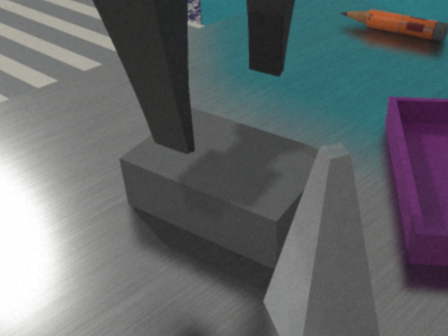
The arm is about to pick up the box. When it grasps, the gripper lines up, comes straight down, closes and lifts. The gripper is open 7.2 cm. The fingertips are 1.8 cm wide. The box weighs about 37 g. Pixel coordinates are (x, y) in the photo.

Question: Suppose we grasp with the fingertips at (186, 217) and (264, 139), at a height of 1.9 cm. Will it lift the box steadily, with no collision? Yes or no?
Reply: Yes
